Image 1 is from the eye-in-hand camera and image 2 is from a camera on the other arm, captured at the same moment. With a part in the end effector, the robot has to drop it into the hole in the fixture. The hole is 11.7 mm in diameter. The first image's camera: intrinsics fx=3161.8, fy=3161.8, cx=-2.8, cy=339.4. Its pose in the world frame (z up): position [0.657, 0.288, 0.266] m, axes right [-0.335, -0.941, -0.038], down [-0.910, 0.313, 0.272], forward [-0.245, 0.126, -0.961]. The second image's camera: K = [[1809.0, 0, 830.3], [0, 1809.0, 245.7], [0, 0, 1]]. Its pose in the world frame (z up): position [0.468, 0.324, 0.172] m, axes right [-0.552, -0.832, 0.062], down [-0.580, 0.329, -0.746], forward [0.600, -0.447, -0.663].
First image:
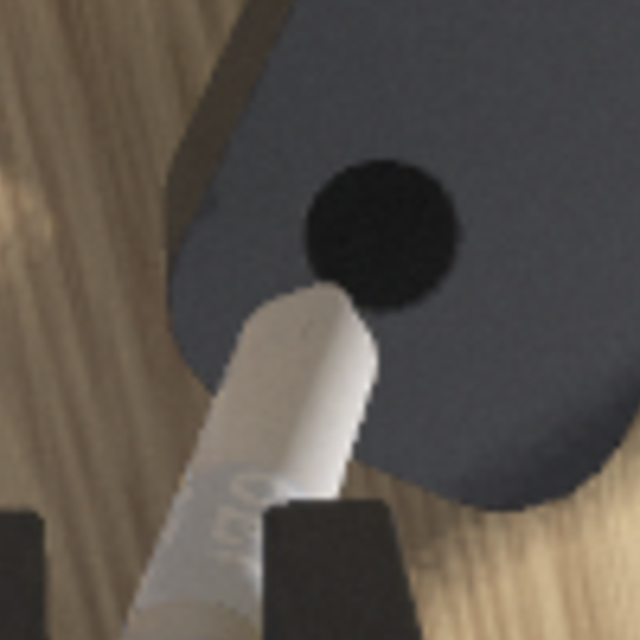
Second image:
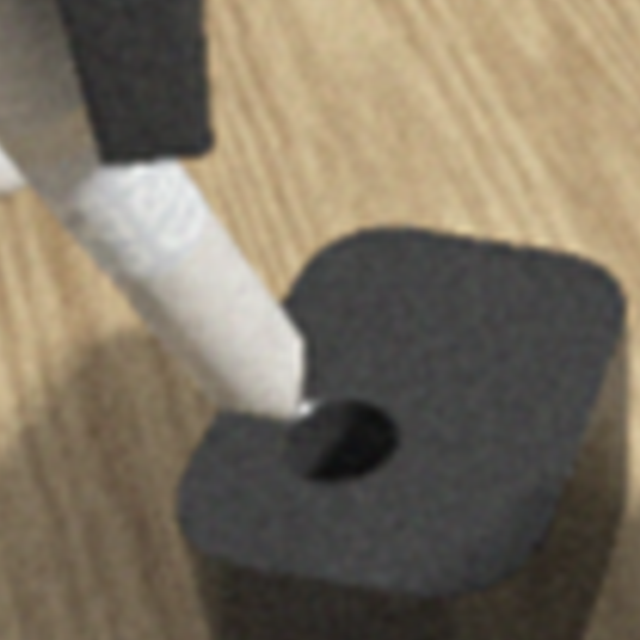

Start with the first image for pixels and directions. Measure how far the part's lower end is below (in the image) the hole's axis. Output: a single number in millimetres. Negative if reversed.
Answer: 3
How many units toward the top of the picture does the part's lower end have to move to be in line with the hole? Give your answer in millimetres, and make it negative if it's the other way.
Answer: 3
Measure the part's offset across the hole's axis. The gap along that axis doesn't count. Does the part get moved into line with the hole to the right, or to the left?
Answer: right
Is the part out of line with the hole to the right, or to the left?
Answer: left
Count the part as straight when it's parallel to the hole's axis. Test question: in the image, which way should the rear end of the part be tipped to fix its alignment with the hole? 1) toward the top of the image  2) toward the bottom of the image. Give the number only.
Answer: 1
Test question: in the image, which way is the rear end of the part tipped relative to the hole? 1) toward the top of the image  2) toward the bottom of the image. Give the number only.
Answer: 2
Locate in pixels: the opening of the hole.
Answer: [380, 236]
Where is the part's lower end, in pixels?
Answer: [328, 298]
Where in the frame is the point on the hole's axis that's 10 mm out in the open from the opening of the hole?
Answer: [391, 269]
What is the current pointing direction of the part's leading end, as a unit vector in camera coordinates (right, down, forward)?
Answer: [0.25, -0.47, 0.84]
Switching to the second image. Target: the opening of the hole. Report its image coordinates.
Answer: [339, 438]
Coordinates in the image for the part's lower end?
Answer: [284, 407]
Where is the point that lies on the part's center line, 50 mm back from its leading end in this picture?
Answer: [50, 101]
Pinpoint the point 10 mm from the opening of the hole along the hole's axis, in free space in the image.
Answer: [327, 370]
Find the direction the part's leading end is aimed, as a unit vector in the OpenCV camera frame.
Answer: [0.10, 0.53, 0.84]
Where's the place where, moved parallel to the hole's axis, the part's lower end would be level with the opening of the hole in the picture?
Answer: [295, 463]
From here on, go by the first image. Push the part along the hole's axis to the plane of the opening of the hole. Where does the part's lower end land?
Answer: [321, 269]
